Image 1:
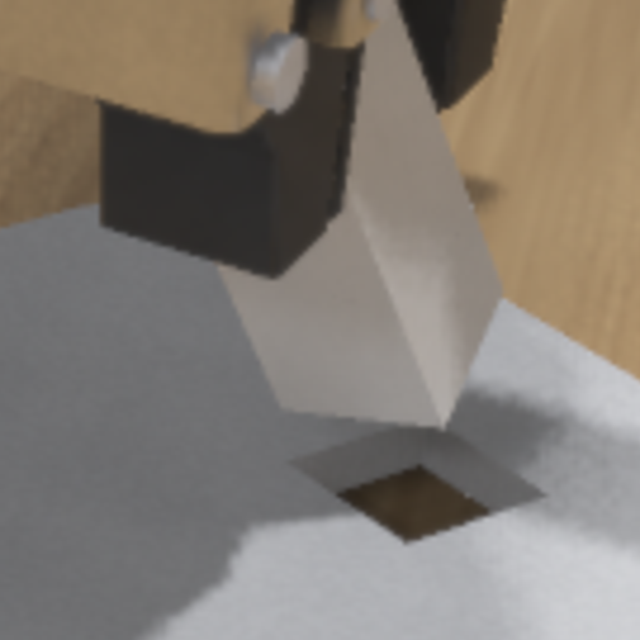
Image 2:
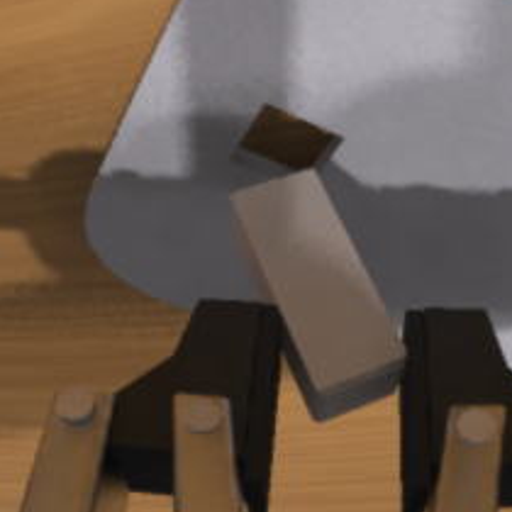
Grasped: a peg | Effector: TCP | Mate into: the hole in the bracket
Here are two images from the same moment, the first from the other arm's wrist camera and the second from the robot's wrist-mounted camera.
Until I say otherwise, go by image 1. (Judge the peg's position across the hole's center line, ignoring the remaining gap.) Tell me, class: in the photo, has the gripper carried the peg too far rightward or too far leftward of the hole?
It has carried it too far leftward.
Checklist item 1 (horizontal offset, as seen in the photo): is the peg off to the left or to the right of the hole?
Left
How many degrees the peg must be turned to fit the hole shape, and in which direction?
27° clockwise
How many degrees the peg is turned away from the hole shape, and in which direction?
27° counterclockwise
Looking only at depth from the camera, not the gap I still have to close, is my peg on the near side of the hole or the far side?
It's on the far side.
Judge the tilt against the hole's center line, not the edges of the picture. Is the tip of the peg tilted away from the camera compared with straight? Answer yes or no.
yes
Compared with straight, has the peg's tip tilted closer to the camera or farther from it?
Farther from the camera.
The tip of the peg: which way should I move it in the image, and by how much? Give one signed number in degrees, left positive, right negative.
20°
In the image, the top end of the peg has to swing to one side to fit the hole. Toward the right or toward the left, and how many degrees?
Toward the right, 20°
